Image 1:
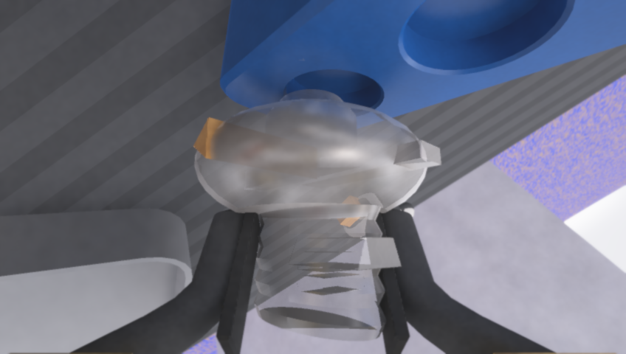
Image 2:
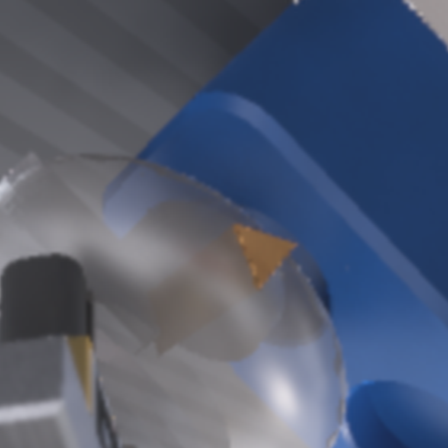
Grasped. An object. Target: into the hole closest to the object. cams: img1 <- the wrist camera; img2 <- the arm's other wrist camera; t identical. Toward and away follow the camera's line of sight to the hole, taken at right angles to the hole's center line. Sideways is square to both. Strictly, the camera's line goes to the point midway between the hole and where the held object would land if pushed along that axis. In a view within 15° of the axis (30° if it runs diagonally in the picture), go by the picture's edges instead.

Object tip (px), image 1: (311, 105)
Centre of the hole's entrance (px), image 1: (333, 98)
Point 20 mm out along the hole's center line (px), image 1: (329, 181)
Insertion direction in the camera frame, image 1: [0.06, -0.97, 0.22]
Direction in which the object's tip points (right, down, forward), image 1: [0.00, -0.98, 0.22]
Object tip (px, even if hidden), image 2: (229, 246)
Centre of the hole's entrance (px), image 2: (252, 276)
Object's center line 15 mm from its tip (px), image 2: (162, 324)
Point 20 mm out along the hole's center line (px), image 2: (163, 376)
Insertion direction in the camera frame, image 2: [0.59, -0.62, 0.52]
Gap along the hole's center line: 1.0 mm
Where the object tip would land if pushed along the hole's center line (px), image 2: (233, 241)
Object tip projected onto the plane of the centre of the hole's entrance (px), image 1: (311, 101)
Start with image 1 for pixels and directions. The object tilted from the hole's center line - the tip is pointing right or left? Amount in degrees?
3.5° left
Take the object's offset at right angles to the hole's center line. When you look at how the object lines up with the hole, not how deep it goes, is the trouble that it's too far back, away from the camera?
Yes
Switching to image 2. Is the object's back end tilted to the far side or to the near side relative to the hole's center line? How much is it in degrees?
2.8° to the far side
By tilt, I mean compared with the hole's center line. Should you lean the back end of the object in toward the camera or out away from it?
toward
